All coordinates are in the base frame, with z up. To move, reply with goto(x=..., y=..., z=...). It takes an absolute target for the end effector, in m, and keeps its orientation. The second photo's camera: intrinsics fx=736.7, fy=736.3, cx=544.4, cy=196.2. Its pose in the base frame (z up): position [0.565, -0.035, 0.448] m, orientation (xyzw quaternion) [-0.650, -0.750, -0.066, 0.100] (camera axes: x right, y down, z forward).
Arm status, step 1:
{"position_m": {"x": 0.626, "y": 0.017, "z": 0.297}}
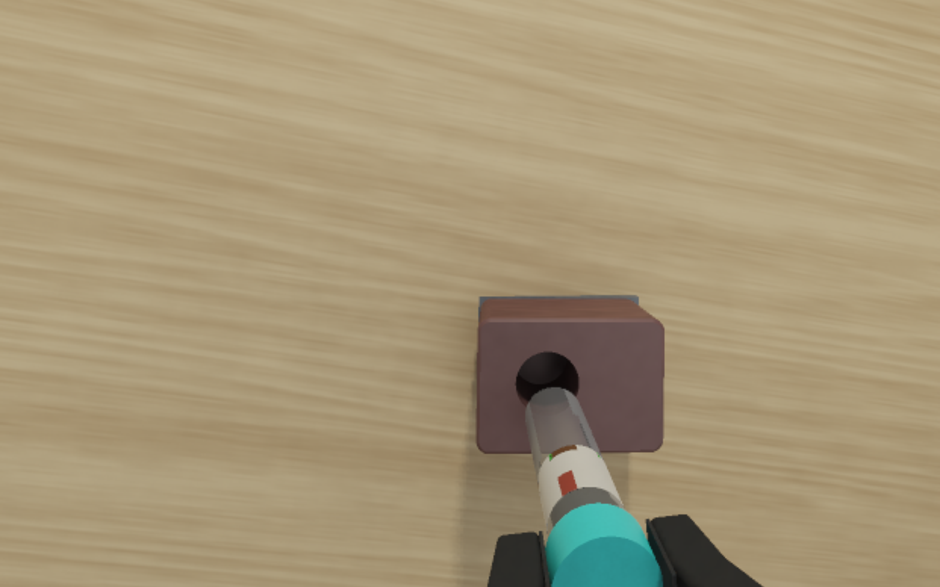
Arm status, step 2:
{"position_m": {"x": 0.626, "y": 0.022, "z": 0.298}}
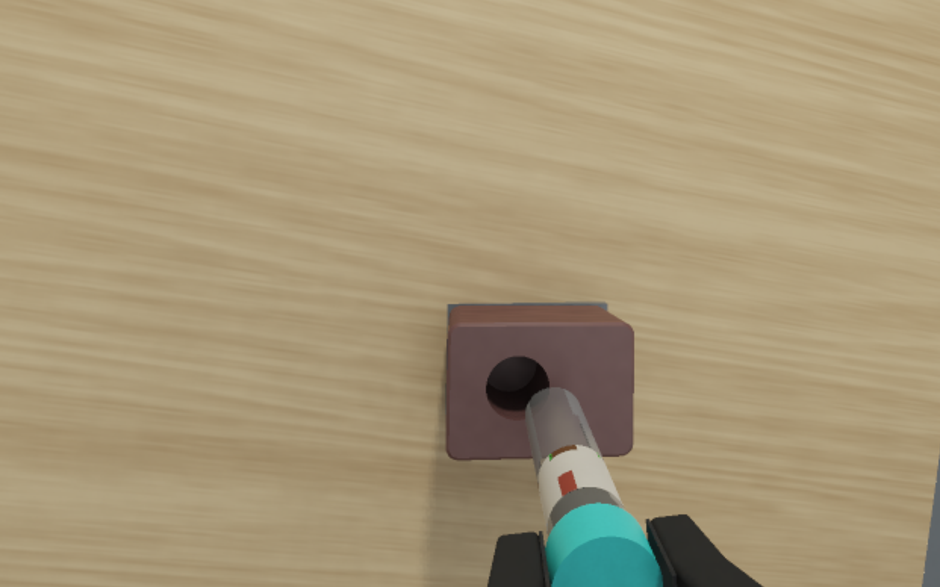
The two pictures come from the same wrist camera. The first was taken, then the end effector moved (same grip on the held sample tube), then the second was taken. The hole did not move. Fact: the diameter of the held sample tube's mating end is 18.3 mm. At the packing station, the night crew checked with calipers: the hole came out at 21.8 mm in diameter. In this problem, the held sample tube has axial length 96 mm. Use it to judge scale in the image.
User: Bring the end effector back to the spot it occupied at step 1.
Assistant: goto(x=0.626, y=0.017, z=0.297)
